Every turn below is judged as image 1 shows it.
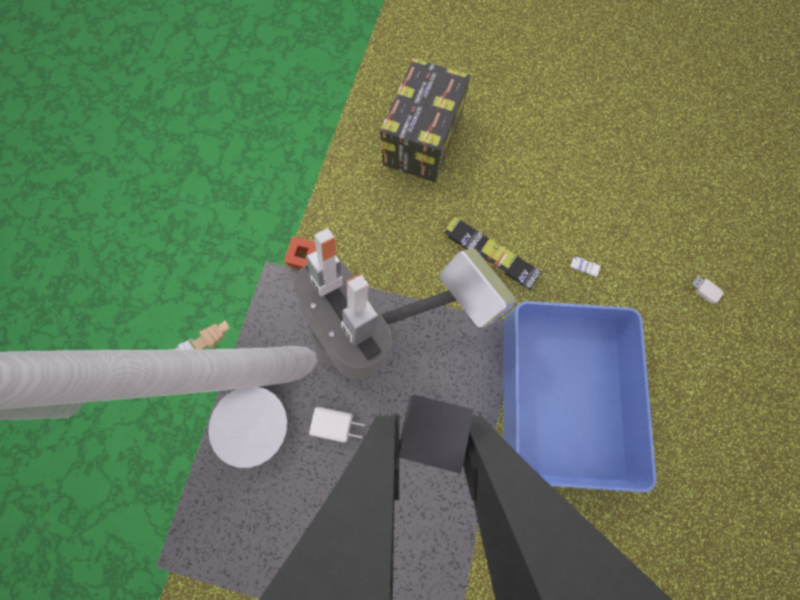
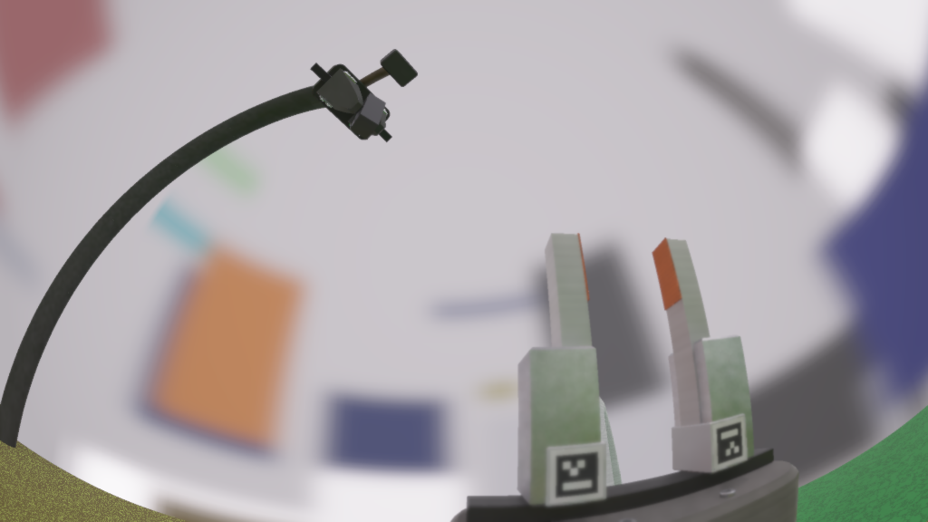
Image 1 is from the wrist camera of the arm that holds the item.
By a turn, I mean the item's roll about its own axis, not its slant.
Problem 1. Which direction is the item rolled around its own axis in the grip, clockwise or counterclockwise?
Clockwise
